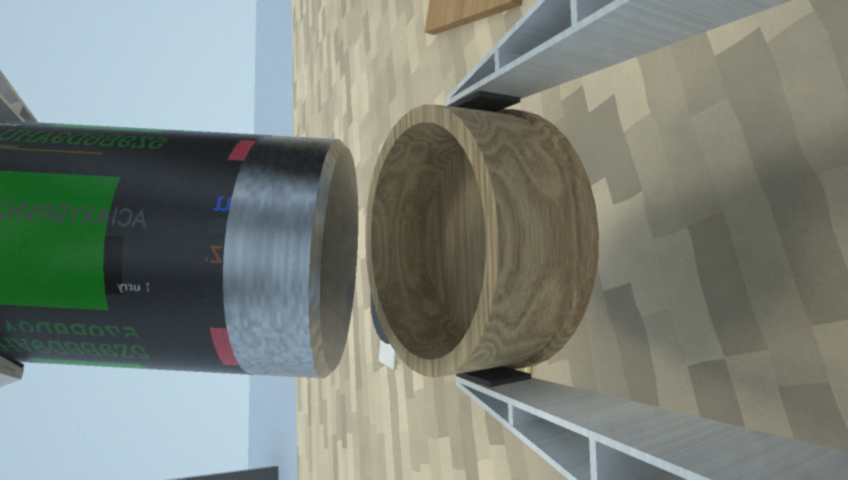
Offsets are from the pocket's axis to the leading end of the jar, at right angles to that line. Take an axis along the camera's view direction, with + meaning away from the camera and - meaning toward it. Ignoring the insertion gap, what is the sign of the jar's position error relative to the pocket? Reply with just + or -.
+

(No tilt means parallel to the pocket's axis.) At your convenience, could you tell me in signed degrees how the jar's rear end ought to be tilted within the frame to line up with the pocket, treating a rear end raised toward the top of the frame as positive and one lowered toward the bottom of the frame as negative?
-4.8°

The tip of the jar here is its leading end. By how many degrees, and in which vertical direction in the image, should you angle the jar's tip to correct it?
4.8° up

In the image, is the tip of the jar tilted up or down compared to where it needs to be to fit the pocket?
down

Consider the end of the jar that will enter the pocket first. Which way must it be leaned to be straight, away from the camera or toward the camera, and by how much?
Away from the camera, 29.1°

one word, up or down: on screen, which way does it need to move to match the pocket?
up

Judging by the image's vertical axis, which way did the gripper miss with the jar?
Down
